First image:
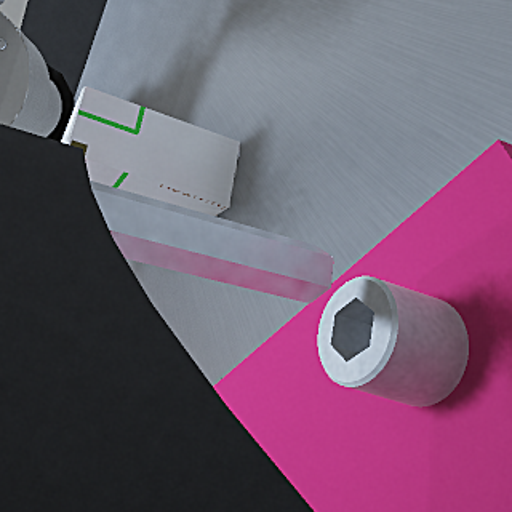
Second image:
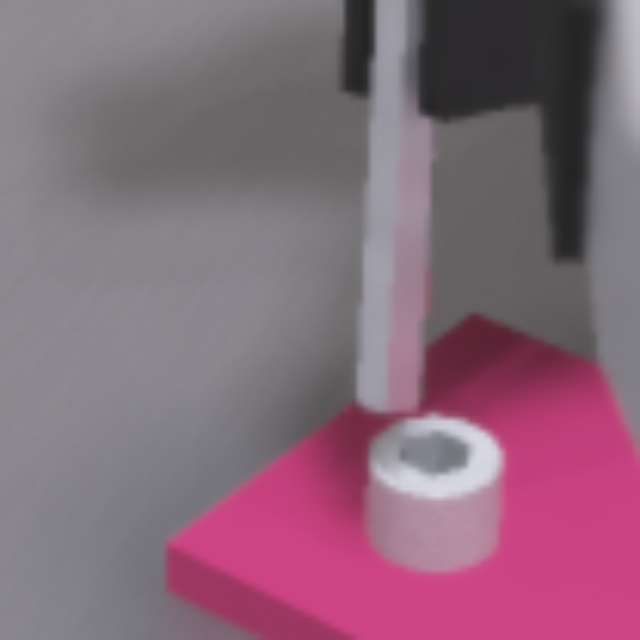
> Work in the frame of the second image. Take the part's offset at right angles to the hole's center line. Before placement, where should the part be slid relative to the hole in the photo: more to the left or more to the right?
It should be slid more to the right.
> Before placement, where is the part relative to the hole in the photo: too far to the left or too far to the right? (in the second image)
It's too far to the left.
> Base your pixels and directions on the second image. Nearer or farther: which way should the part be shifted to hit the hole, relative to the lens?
Farther
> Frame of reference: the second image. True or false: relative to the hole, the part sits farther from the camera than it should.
False
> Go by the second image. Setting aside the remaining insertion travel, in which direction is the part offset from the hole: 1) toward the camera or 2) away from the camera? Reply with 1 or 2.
1
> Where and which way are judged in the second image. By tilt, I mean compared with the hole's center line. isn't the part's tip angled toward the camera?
yes
